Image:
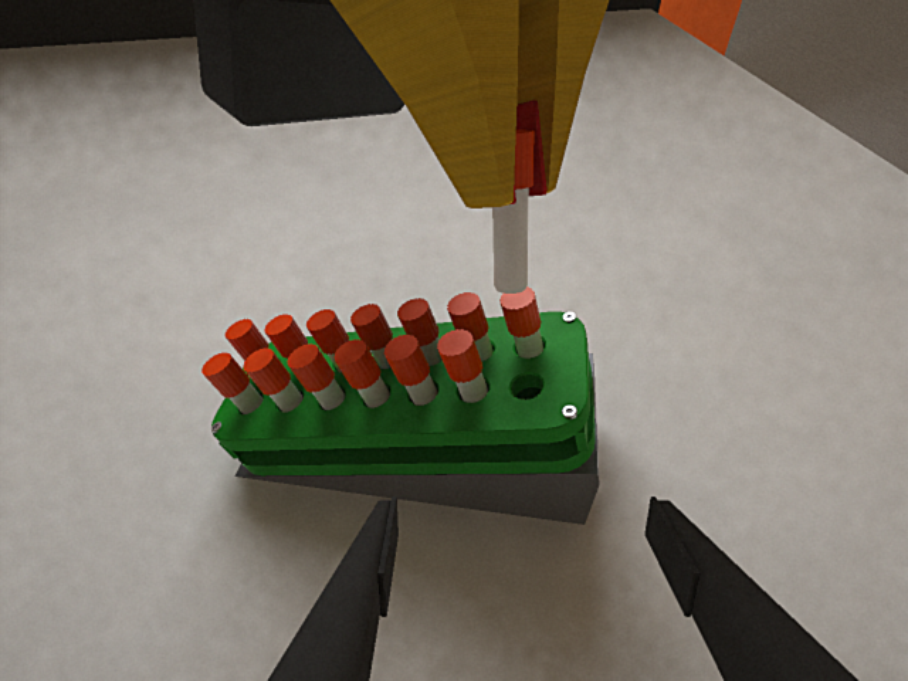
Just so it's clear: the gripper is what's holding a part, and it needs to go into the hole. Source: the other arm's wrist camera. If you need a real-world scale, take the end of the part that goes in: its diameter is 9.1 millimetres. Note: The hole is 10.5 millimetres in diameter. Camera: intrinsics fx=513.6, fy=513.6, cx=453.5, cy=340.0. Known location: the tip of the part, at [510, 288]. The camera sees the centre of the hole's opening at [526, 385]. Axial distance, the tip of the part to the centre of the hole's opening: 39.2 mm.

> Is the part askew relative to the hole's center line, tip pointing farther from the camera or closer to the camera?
closer
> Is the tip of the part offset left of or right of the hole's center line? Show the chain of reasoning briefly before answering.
Tip at [510, 288], hole at [526, 385]
Gap along the axis ≈ 39.2 mm
Pushed straight in, it lands at [535, 381]
Its miss has a component of 9.4 px right
Scale that way ≈ 3.12 px/mm
Offset = 9.4 / 3.12 = 3.0 mm
Answer: right
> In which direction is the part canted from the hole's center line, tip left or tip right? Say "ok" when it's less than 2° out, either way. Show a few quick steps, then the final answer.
Tip at [510, 288]
20 mm back along its center line: [510, 214]
If it were straight, that would be at [494, 226]
The difference has a component of 19.0 px right
At about 4.03 px/mm, that's 19.0 / 4.03 = 4.7 mm
Its tail end leans asin(4.7 / 20) = 14° that way, so its tip points left
Answer: left
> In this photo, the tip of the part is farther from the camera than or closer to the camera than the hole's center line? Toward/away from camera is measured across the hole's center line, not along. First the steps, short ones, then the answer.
Tip at [510, 288], hole at [526, 385]
Gap along the axis ≈ 39.2 mm
Pushed straight in, it lands at [535, 381]
Its miss has a component of 2.2 px farther from the camera
Scale that way ≈ 2.34 px/mm
Offset = 2.2 / 2.34 = 0.9 mm
Answer: farther
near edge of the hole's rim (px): [529, 397]
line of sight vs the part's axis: 70°
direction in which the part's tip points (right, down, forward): [0.05, 0.90, 0.44]
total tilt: 21°
